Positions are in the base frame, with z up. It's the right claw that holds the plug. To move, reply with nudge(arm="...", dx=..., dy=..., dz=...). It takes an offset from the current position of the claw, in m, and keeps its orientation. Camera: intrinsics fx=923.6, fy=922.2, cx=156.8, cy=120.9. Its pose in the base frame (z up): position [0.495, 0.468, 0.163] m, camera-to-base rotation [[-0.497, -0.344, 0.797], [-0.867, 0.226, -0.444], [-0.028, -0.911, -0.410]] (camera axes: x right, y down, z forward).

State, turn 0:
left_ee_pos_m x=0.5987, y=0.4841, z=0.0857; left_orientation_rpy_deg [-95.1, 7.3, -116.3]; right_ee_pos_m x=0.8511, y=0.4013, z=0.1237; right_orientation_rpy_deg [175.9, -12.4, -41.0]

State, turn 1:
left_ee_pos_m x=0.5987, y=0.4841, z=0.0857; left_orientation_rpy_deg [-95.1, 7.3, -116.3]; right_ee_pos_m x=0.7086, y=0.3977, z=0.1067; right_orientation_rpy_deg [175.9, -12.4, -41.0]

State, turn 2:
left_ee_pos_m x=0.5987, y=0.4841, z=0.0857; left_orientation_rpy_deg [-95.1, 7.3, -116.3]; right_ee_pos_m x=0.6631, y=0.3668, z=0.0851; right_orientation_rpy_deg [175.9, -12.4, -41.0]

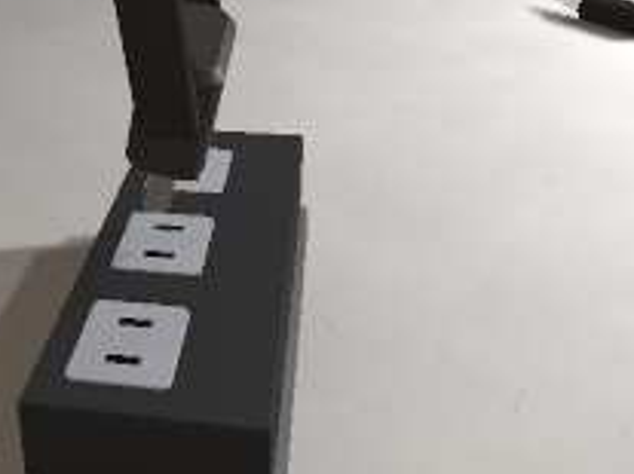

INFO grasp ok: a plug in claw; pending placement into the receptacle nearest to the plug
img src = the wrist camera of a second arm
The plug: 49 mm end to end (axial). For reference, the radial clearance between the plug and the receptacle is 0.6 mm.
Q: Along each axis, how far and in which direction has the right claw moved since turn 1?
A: x=-0.0455, y=-0.0309, z=-0.0216
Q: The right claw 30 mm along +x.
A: nudge(arm="right", dx=0.0300, dy=0.0000, dz=0.0000)
